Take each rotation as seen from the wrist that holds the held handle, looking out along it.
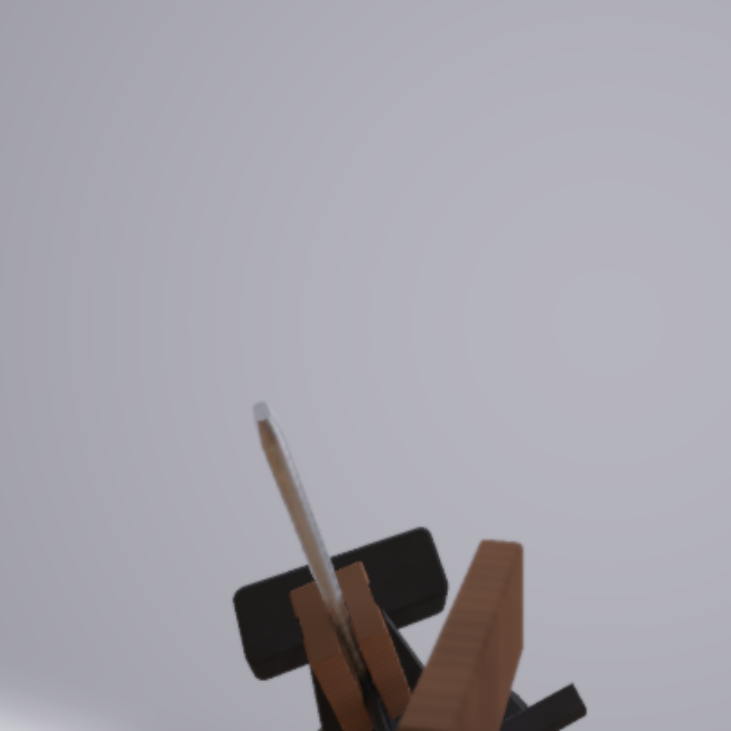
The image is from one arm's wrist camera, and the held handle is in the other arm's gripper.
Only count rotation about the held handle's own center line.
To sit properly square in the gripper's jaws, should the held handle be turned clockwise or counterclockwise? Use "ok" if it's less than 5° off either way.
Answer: ok
